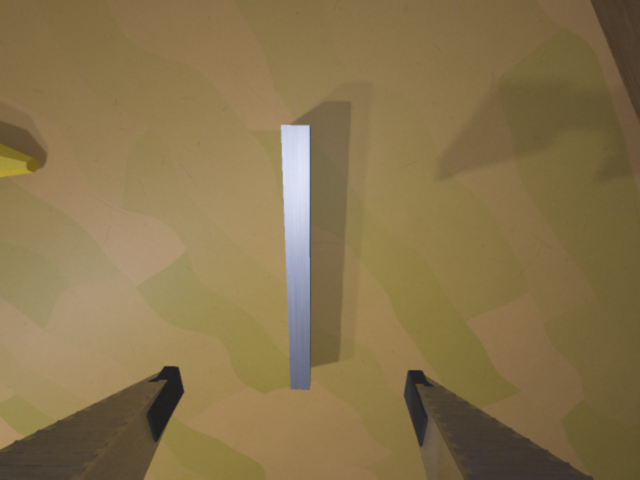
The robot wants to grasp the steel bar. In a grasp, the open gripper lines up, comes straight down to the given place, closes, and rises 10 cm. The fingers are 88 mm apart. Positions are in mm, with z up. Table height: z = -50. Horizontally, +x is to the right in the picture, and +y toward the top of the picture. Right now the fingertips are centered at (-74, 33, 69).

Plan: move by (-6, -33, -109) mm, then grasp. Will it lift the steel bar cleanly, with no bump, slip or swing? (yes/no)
yes
